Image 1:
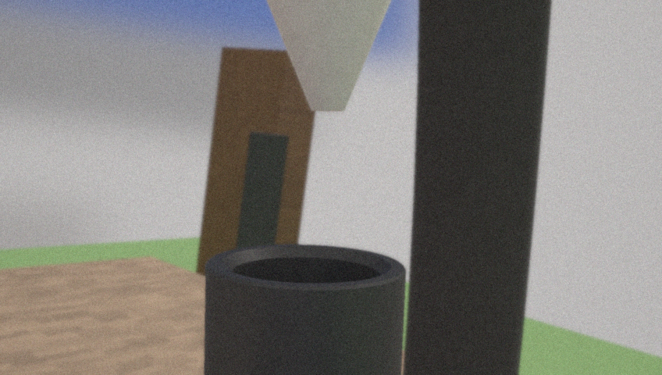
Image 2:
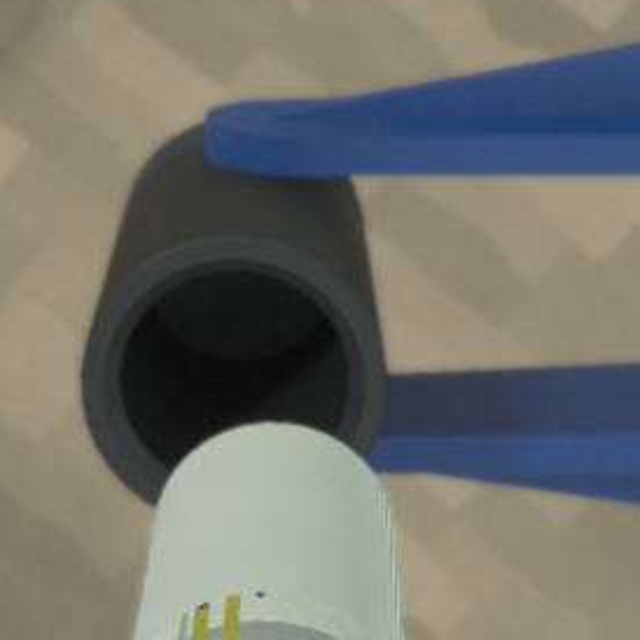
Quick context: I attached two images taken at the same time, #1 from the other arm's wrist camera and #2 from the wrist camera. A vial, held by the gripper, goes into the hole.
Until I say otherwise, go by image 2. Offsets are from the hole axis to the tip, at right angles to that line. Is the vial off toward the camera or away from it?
toward
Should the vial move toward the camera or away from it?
away
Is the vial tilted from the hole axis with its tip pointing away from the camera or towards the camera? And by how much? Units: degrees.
Towards, 1.5 degrees
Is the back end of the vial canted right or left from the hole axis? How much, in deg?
Left, 1.0 degrees
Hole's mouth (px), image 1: [306, 262]
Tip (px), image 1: [327, 110]
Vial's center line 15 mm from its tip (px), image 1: [328, 5]
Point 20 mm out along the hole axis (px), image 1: [310, 133]
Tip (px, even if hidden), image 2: [277, 450]
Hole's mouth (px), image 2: [234, 386]
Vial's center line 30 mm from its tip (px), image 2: [270, 609]
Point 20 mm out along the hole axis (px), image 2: [229, 461]
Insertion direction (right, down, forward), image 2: [-0.01, -0.19, 0.98]
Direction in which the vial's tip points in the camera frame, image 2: [0.01, -0.22, 0.98]
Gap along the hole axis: 23.5 mm
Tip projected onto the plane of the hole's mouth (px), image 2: [277, 363]
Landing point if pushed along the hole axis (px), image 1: [322, 269]
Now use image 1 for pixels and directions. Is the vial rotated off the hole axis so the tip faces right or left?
Right
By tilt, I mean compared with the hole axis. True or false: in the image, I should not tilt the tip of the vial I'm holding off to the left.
False
